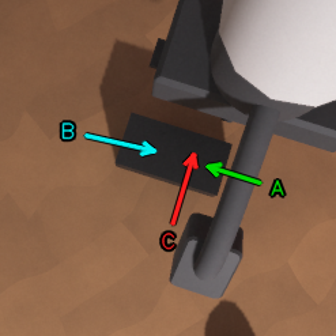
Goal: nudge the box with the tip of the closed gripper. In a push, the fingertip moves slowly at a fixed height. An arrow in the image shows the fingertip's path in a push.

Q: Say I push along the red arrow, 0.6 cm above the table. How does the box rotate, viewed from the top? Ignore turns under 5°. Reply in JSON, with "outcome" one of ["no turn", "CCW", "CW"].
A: {"outcome": "CCW"}
